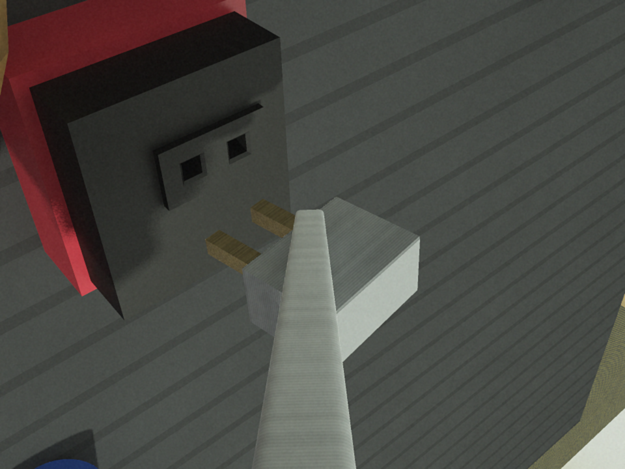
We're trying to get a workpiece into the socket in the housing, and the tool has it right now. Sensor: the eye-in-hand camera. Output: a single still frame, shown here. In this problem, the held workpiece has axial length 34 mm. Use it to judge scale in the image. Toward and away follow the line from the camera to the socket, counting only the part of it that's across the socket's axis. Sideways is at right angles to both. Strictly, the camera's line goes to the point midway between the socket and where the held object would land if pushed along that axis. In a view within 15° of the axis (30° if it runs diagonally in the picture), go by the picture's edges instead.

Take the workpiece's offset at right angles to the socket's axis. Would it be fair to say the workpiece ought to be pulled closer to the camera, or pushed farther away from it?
pushed

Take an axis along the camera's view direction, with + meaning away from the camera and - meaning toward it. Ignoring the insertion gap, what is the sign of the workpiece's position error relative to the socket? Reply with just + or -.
-

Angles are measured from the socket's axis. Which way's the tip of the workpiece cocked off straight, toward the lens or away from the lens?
Toward

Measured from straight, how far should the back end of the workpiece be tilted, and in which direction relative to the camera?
3°, toward the camera

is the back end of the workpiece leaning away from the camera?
yes

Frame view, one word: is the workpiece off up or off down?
down

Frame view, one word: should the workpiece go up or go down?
up

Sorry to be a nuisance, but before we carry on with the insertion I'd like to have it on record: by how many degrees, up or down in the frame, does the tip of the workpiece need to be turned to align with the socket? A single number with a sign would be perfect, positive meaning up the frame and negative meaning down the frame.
+9°

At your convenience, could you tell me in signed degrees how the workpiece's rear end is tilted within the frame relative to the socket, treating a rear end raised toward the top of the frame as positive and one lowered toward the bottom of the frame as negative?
+9°

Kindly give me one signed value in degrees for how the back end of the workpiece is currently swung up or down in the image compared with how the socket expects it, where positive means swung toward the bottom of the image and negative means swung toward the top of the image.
-9°
